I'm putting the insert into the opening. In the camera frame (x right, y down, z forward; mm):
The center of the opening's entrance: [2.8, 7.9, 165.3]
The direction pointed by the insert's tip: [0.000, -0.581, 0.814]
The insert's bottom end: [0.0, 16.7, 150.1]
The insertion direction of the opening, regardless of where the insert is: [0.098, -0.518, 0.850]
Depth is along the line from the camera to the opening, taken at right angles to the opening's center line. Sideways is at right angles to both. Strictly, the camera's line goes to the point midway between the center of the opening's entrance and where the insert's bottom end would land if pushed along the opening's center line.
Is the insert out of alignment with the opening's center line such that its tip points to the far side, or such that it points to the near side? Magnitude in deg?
near side, 3.5 deg

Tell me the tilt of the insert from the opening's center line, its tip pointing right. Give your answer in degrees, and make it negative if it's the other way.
-6.1

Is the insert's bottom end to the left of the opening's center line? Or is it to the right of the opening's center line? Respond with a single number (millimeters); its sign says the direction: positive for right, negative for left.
-1.2
